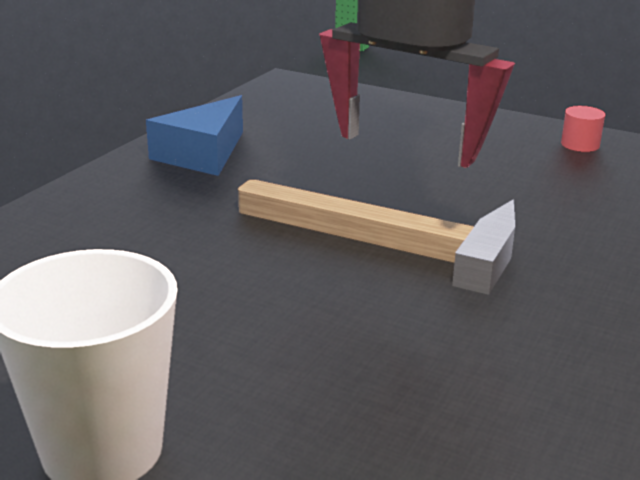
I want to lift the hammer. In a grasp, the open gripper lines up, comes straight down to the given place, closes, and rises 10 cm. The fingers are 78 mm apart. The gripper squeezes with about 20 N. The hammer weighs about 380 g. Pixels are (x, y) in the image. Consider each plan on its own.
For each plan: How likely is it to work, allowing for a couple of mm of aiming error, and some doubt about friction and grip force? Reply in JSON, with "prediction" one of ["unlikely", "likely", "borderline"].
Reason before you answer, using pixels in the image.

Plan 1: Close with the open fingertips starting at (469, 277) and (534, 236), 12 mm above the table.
Way in: clear.
The fingers overlap it by 13 mm from their tips.
They meet a corner or a slope.
That's too steep for friction to hold.
Answer: {"prediction": "unlikely"}

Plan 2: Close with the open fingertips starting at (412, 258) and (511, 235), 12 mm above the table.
Way in: a finger hits the hammer at (509, 217).
Answer: {"prediction": "unlikely"}
